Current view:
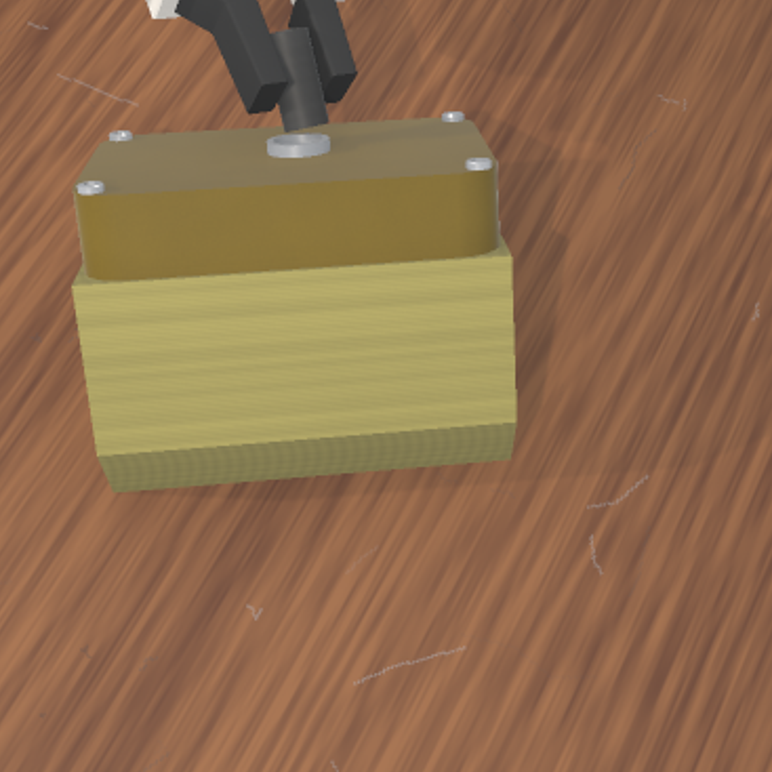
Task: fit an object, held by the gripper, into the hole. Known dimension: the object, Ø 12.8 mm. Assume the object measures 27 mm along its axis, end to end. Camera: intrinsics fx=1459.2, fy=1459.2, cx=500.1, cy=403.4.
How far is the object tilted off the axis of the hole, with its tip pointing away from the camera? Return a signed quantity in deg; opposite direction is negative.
-11
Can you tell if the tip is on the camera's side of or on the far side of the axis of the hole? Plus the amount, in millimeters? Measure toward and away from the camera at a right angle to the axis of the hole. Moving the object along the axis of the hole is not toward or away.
Unclear from this view: somewhere between 4.0 mm to the far side and 17.0 mm to the far side. I'd look again from closer, or from another side.
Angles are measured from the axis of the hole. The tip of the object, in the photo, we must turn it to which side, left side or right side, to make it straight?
left
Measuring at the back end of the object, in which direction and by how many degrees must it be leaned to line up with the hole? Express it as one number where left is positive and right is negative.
-9°
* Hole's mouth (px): (298, 139)
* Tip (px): (307, 127)
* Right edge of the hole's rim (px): (322, 137)
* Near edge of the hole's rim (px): (298, 144)
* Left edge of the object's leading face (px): (284, 132)
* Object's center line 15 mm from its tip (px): (294, 73)
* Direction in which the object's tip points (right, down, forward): [0.21, 0.96, 0.21]
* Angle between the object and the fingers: 24°
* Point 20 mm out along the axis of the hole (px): (291, 65)
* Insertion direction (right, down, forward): [0.03, 0.93, 0.37]
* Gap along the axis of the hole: 1.7 mm
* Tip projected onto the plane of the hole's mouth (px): (307, 133)
